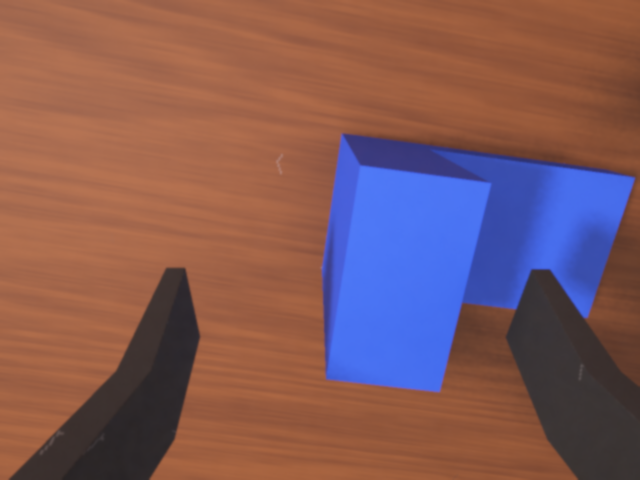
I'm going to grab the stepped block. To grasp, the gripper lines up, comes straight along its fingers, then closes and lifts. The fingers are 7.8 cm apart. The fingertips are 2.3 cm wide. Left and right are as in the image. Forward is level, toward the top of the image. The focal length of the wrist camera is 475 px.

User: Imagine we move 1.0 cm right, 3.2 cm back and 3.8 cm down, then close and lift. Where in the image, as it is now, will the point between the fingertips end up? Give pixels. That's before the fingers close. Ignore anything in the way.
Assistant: [373, 340]

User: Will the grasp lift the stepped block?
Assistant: No.

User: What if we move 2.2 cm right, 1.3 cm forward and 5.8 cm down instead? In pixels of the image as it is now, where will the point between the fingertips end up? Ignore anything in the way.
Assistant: [405, 197]

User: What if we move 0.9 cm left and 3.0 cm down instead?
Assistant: [316, 261]

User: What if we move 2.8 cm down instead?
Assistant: [348, 264]

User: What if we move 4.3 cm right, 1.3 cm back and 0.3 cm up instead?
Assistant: [532, 358]
